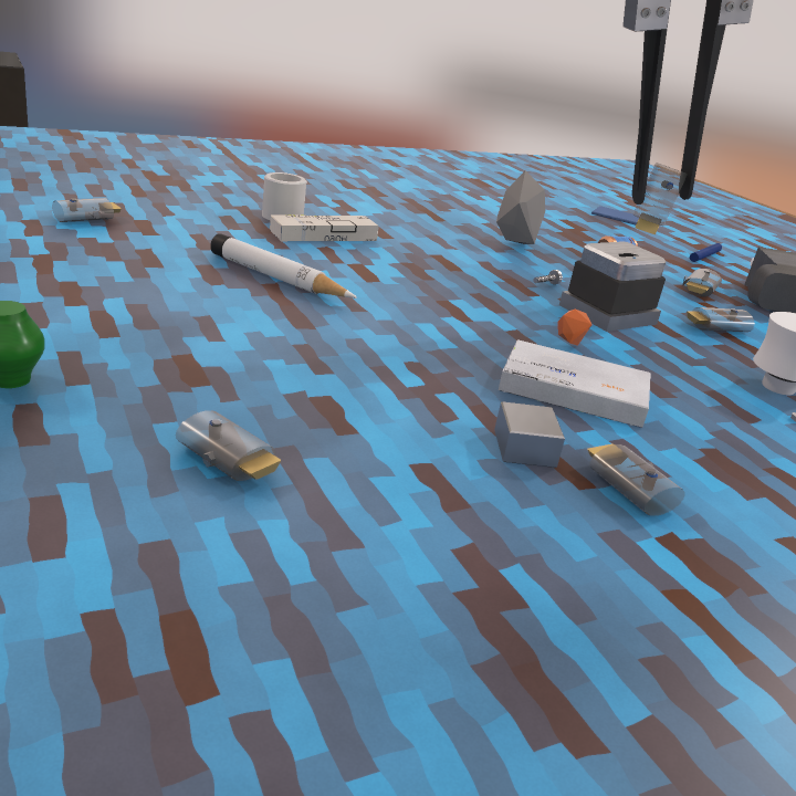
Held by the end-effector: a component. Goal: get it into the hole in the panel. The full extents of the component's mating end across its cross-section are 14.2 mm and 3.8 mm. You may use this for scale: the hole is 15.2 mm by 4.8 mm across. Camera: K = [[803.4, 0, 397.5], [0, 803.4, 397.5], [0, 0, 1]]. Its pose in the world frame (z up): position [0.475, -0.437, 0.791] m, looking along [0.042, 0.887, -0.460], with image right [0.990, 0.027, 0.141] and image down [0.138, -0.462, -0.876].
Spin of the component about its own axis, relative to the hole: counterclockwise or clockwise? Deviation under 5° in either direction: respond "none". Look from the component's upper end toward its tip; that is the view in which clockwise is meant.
Clockwise

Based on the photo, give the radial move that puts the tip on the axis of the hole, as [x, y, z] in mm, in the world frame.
[-8.2, -8.8, 0.0]

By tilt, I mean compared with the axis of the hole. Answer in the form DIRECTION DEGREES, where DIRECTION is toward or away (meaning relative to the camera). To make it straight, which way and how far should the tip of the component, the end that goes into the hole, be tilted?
away 9

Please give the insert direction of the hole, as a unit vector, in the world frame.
[0.00, 0.00, -1.00]

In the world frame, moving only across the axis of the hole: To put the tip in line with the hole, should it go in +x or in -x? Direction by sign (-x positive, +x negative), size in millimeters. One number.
+8

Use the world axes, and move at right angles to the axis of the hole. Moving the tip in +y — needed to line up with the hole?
No

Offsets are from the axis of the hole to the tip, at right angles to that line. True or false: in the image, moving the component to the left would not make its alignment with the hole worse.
True

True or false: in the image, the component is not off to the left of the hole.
True

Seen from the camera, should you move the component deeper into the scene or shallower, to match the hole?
Shallower

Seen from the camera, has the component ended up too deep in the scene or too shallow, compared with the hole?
Too deep

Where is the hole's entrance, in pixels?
(627, 254)

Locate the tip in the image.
(643, 230)

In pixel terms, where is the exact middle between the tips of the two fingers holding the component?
(660, 201)

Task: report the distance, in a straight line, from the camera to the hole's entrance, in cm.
49.2 cm

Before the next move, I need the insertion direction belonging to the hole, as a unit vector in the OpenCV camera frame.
[-0.14, 0.88, 0.46]

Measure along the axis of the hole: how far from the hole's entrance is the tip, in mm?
13 mm

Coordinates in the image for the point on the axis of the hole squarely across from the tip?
(633, 232)

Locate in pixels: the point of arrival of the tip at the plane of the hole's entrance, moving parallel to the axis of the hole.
(637, 252)
